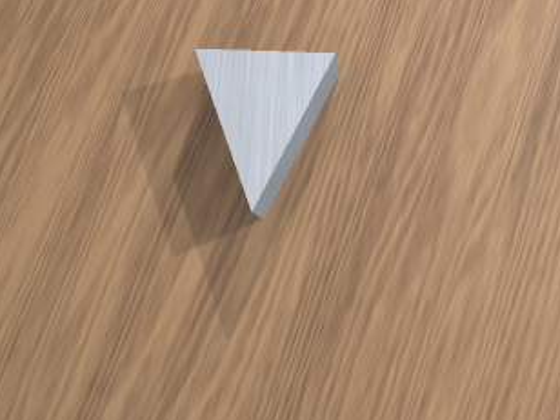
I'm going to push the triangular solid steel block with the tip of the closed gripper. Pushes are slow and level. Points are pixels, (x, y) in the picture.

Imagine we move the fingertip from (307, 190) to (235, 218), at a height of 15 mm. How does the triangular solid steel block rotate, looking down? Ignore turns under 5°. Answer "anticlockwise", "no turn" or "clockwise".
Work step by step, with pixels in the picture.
In the picture, it goes mostly left.
The center of mass is at (266, 110).
The push's line passes below the center of mass.
Pushing left, below the center of mass, turns it clockwise.
Answer: clockwise
